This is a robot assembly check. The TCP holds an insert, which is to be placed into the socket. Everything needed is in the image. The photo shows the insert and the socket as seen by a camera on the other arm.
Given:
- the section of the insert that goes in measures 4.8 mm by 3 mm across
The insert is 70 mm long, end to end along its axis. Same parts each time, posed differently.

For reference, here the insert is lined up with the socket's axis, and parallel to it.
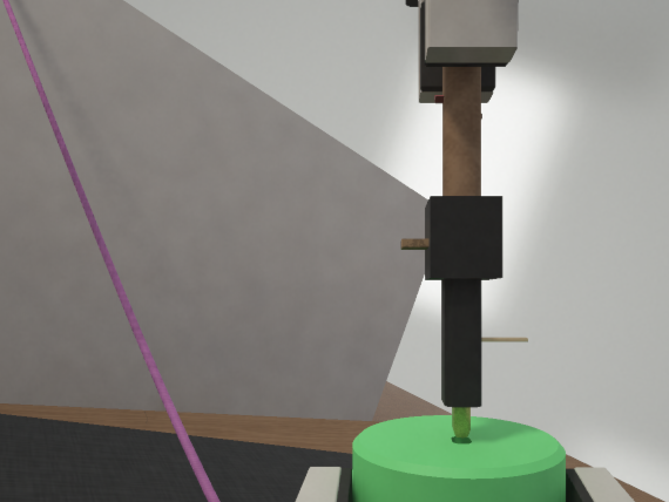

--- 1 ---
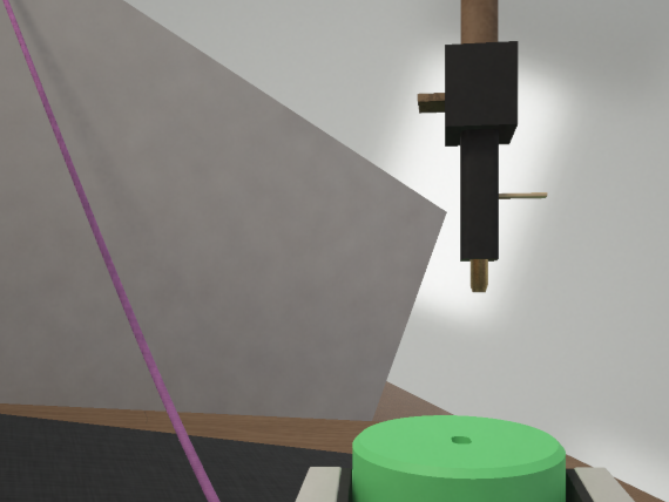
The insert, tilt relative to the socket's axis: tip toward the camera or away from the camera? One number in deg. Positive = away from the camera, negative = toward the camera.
0
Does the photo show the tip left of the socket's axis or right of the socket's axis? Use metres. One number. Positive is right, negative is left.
0.003
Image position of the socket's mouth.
(461, 440)
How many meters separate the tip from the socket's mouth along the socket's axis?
0.025 m

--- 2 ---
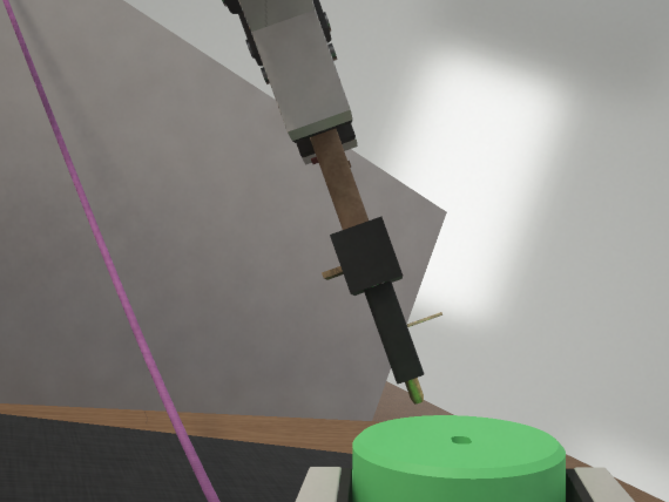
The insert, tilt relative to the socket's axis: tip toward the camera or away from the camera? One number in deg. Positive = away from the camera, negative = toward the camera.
0
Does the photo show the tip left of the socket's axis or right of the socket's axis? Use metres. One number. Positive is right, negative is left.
-0.008
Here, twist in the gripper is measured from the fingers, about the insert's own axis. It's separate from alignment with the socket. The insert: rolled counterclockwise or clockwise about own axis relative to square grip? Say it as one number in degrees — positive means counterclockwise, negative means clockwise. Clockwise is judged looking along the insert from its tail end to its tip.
0
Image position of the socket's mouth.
(461, 440)
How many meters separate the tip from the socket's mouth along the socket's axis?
0.002 m

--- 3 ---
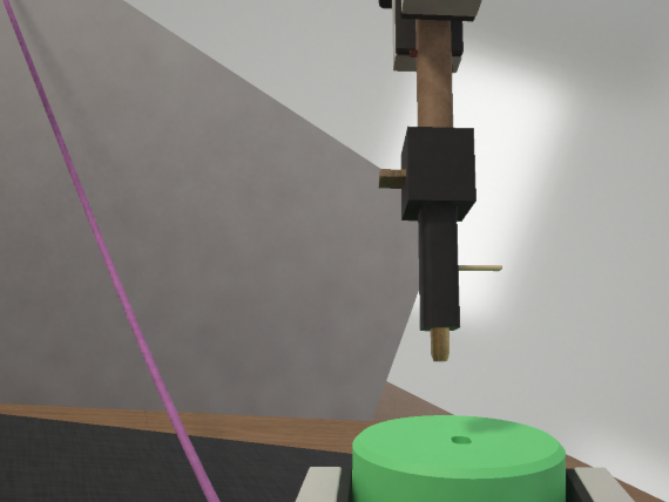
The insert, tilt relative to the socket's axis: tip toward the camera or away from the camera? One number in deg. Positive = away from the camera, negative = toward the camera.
-9
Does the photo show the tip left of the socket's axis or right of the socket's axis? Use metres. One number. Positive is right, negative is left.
-0.004
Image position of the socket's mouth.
(461, 440)
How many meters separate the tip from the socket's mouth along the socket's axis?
0.013 m

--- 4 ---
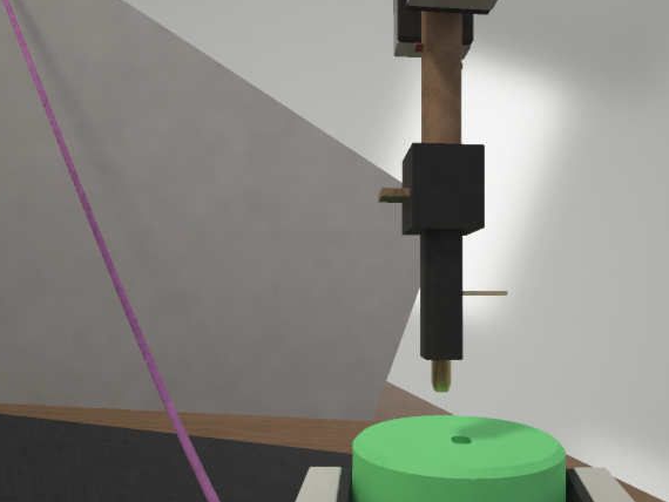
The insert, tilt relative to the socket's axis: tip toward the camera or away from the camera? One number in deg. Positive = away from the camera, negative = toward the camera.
0
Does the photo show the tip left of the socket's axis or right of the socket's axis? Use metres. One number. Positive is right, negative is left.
-0.003
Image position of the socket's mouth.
(461, 440)
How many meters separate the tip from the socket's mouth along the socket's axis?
0.009 m

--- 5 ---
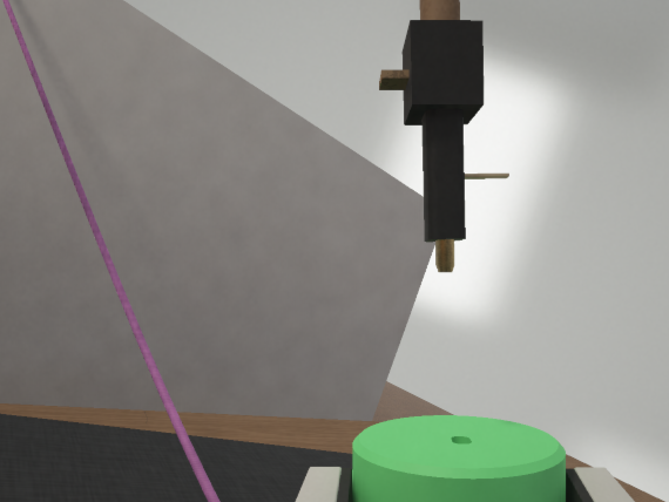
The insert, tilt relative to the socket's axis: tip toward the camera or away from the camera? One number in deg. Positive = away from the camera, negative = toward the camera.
2
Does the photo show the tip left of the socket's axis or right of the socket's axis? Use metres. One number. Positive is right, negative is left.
-0.003
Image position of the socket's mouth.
(461, 440)
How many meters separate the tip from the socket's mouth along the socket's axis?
0.029 m

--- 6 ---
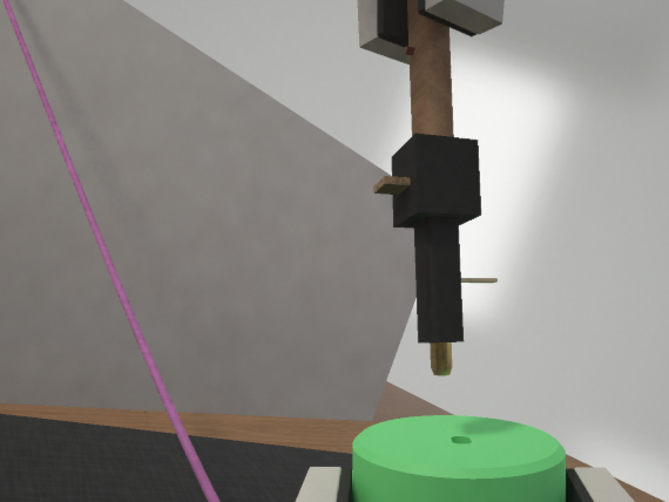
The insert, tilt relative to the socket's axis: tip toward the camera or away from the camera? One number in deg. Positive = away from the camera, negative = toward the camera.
-5
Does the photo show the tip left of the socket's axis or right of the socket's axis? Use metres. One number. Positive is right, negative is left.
-0.003
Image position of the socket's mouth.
(461, 440)
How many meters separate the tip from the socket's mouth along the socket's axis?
0.011 m

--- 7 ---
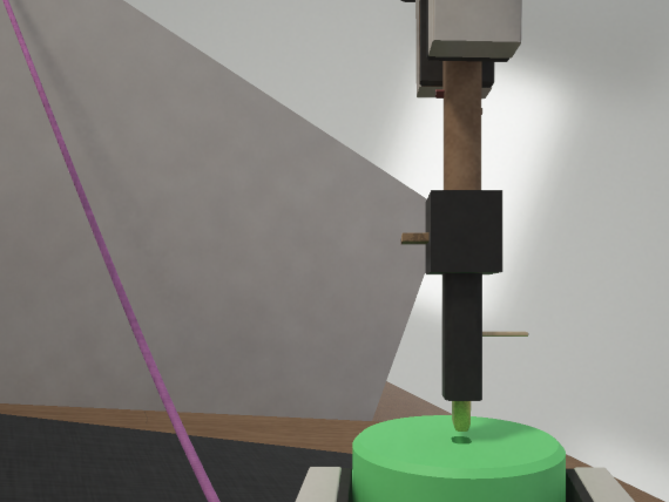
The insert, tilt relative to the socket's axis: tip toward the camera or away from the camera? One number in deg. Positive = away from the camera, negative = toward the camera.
0
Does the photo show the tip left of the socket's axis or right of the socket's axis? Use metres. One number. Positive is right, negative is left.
0.000
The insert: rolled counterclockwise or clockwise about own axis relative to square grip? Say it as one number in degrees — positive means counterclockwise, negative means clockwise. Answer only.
-3
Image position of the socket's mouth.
(461, 440)
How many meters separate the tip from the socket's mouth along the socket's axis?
0.002 m
